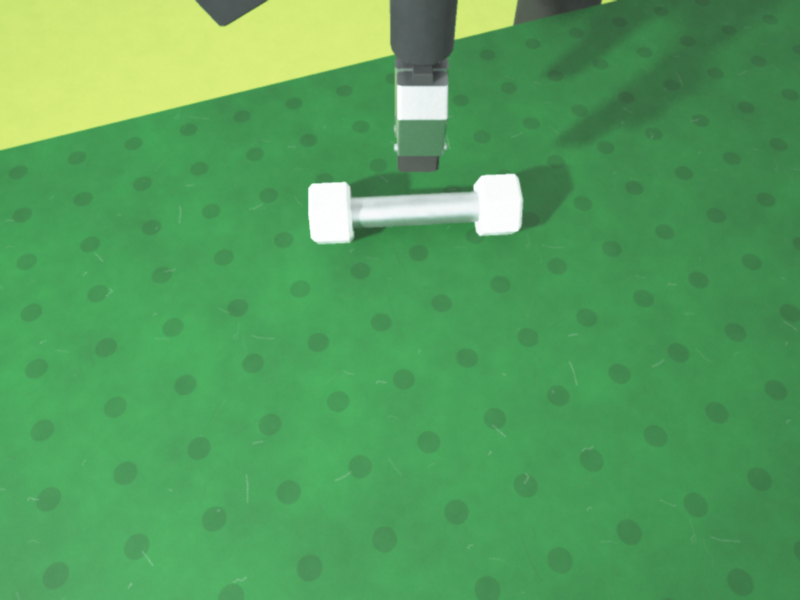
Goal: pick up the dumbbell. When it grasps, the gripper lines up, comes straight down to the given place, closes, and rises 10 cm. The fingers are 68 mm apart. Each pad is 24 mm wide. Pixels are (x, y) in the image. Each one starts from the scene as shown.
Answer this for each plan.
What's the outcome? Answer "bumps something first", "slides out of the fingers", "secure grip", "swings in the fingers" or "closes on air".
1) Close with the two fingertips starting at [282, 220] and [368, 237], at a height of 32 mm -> slides out of the fingers
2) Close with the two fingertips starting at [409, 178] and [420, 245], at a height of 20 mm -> secure grip
